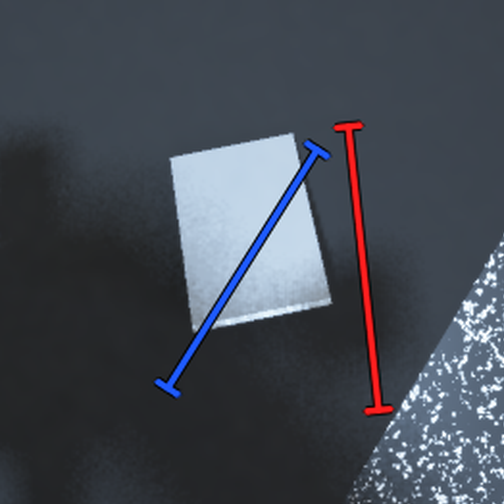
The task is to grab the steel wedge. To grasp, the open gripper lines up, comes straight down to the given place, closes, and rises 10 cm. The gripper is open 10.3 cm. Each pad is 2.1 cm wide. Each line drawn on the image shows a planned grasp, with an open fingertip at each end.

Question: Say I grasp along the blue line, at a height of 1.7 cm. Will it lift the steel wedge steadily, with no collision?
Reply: No
